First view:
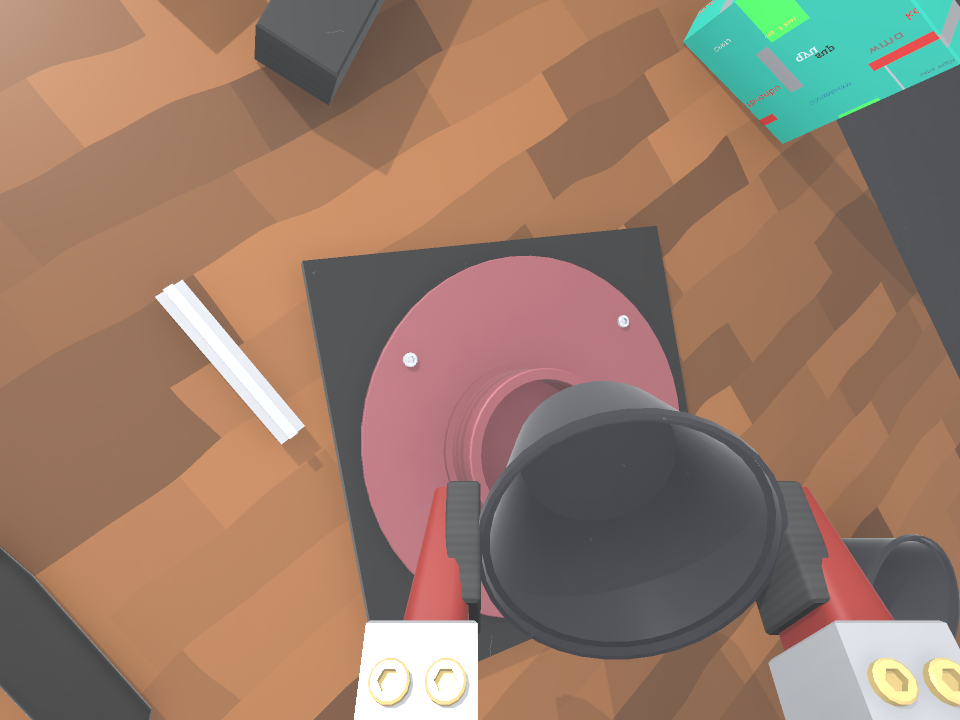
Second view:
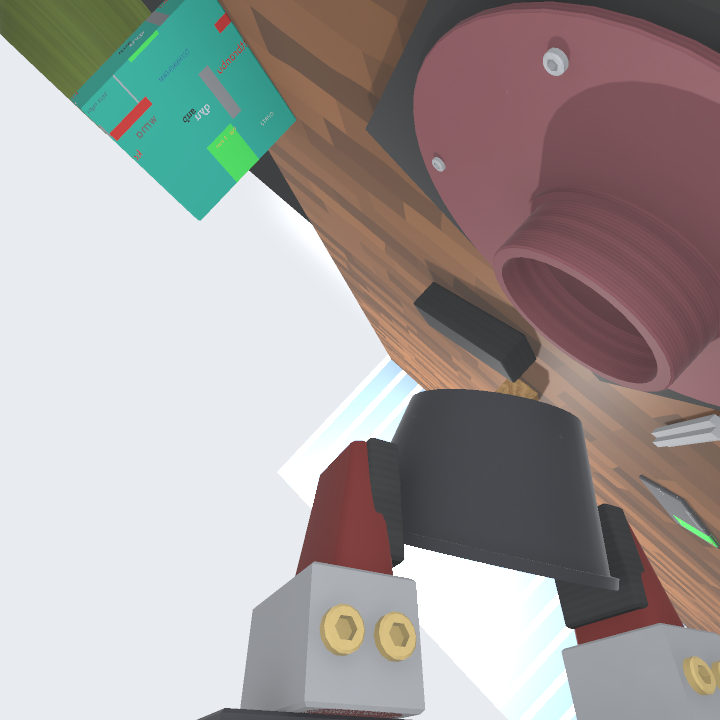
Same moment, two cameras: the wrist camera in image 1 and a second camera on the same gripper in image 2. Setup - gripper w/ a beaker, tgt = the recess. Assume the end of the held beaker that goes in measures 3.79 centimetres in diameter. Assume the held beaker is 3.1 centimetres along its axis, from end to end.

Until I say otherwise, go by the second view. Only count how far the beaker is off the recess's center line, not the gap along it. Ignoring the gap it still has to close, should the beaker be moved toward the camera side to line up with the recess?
Yes
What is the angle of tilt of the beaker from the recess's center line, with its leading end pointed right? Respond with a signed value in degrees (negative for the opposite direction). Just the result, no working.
-33
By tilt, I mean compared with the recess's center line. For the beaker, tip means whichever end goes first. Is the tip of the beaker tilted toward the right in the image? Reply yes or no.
no
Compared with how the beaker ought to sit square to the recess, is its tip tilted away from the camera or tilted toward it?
Away from the camera
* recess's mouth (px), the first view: [547, 451]
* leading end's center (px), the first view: [596, 455]
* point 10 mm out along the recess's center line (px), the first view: [567, 455]
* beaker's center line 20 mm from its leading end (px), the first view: [616, 510]
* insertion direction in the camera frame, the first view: [-0.39, 0.04, 0.92]
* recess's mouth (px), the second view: [572, 321]
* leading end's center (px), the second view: [492, 414]
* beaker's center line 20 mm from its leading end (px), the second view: [480, 502]
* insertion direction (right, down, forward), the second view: [0.68, -0.73, 0.02]
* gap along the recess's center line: 27.1 mm
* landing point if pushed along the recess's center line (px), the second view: [572, 328]
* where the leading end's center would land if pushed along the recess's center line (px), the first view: [538, 443]
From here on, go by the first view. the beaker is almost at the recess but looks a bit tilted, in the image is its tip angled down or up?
its tip is angled up.
